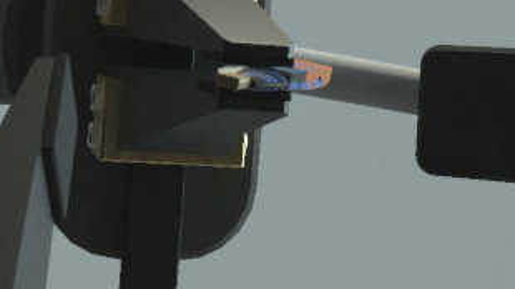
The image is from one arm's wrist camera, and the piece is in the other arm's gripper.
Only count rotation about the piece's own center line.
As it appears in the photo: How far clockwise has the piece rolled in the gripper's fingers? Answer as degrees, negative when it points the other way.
8
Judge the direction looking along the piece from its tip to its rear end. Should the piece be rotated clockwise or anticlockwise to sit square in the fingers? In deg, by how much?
Anticlockwise, 8°
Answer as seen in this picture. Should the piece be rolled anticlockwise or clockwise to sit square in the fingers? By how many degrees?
Anticlockwise, 8°
